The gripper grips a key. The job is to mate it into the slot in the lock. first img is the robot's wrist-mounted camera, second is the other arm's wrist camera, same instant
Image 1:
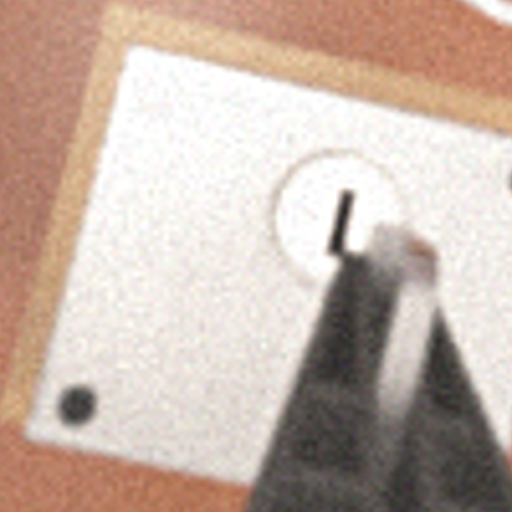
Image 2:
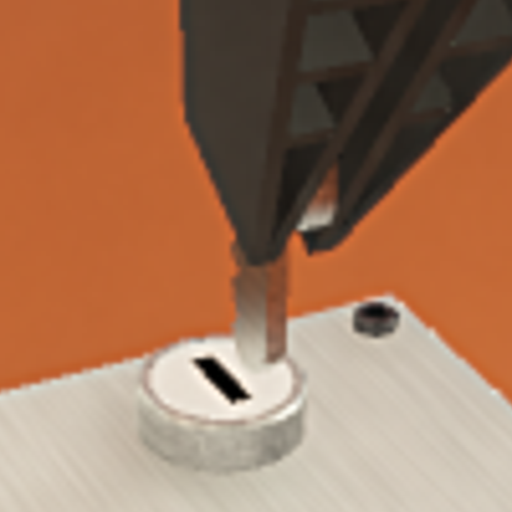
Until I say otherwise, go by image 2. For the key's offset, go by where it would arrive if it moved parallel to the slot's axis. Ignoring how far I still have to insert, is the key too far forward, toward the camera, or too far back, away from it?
It's too far forward.
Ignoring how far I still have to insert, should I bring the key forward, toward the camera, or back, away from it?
I should bring it back.
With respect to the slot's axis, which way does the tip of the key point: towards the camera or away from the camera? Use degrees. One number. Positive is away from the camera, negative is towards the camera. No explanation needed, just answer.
0
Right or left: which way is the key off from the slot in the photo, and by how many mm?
Right, 3 mm
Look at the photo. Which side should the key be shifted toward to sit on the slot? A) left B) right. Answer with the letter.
A
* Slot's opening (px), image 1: x=341, y=222
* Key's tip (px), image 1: x=332, y=288
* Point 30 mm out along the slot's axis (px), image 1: x=380, y=265
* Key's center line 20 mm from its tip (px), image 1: x=356, y=326
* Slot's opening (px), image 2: x=221, y=379
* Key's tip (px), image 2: x=254, y=366
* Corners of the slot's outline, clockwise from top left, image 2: x=189, y=360, x=213, y=354, x=254, y=398, x=230, y=404
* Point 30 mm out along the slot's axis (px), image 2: x=228, y=113
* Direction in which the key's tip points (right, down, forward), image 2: [-0.03, 0.83, 0.56]
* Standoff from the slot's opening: 6 mm
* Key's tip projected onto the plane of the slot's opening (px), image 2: x=253, y=415
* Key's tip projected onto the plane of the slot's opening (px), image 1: x=326, y=279
